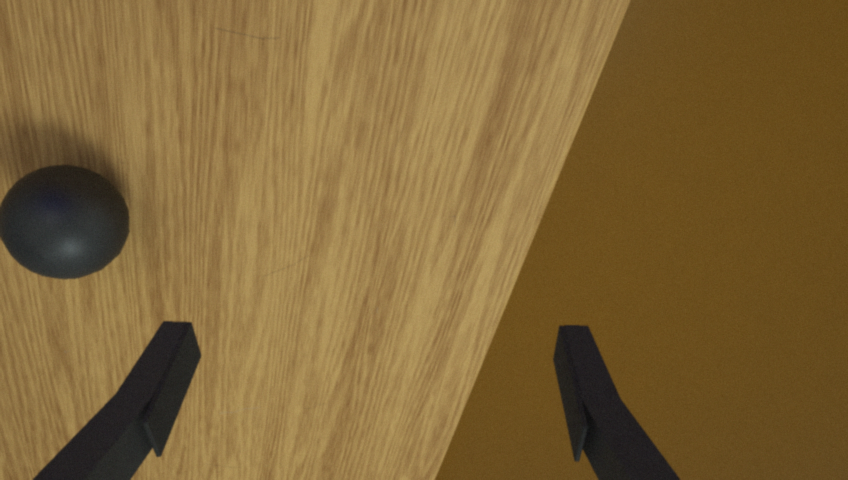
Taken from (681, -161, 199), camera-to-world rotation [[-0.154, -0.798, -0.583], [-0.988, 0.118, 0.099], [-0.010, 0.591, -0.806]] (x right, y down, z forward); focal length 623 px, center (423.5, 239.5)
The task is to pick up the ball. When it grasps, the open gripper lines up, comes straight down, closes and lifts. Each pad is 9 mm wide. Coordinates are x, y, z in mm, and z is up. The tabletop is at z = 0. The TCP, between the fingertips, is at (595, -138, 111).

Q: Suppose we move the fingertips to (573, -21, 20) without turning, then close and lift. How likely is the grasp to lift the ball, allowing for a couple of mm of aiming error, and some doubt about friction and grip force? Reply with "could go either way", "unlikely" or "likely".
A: likely
